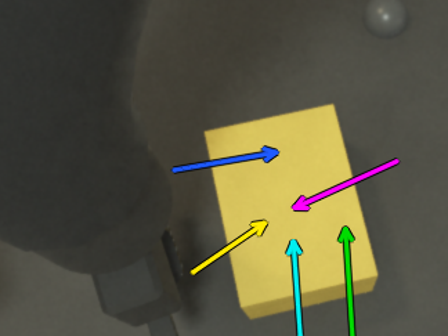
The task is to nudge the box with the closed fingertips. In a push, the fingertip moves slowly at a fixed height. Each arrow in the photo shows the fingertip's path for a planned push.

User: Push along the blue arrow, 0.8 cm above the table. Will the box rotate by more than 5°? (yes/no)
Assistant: yes
